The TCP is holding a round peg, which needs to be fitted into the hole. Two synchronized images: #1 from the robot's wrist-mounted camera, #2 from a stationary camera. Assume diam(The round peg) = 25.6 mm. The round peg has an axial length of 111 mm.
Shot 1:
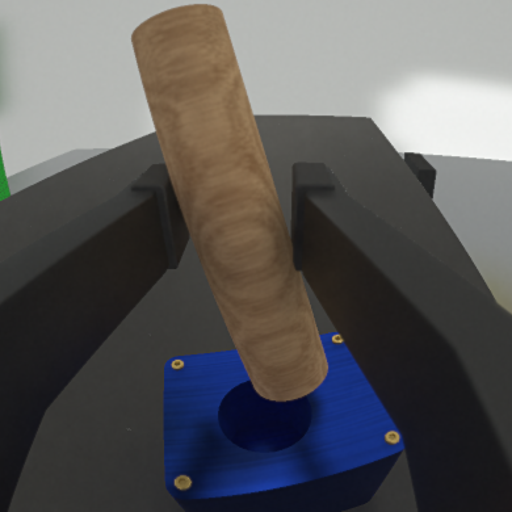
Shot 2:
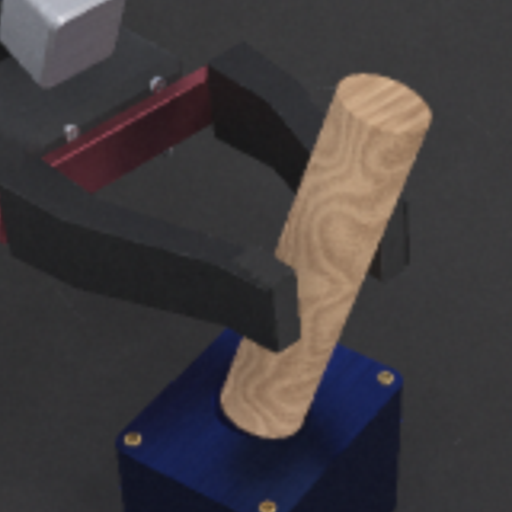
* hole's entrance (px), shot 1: (264, 412)
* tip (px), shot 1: (290, 373)
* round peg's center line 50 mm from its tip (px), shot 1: (241, 238)
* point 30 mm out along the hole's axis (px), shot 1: (260, 356)
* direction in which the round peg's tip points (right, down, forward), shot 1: [0.28, 0.94, 0.19]
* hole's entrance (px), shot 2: (262, 400)
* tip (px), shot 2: (262, 407)
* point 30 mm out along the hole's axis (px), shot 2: (260, 329)
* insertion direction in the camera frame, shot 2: [0.03, 0.69, 0.72]
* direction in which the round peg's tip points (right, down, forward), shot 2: [-0.27, 0.71, 0.65]
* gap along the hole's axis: 10.3 mm
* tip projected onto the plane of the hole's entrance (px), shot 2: (262, 430)
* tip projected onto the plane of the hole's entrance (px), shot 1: (289, 390)

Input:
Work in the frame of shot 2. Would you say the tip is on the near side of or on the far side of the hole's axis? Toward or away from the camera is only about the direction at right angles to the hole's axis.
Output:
near side

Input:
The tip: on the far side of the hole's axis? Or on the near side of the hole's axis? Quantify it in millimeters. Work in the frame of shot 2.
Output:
near side, 12.9 mm

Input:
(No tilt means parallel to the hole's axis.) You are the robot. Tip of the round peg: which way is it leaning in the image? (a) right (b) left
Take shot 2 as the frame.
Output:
b

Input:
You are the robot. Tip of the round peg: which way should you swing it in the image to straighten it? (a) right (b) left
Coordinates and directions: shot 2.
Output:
a

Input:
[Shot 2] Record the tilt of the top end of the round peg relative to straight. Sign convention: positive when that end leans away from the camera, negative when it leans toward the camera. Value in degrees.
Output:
3°
